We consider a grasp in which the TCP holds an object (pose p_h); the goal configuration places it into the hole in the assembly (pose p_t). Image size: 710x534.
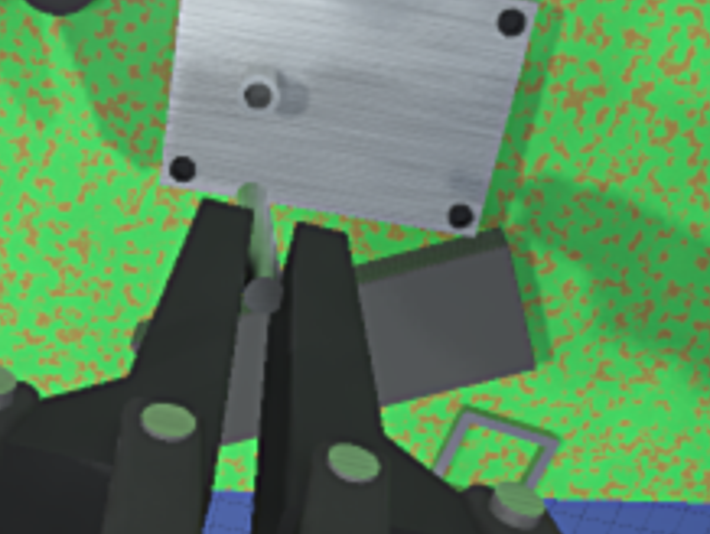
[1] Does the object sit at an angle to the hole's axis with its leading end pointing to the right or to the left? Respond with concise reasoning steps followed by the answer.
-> Leading end at (252,197)
30 mm back along its center line: (260,267)
If it were straight, that would be at (240,270)
The difference has a component of 20.6 px to the right
At about 6.93 px/mm, that's 20.6 / 6.93 = 3.0 mm
Its back end leans asin(3.0 / 30) = 6° that way, so its leading end points to the left
So: Left
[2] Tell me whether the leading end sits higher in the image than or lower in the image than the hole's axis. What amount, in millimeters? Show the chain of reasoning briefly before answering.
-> Leading end at (252,197), hole at (258,96)
Gap along the axis ≈ 65.6 mm
Pushed straight in, it lands at (267,98)
Its miss has a component of 2.8 px toward the bottom of the picture
Scale that way ≈ 4.19 px/mm
Offset = 2.8 / 4.19 = 0.7 mm
So: Lower, 0.7 mm
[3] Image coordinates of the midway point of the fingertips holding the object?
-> (261,267)
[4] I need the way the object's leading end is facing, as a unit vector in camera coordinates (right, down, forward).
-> [-0.10, -0.42, 0.90]
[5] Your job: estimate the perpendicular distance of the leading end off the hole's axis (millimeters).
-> 2.3 mm
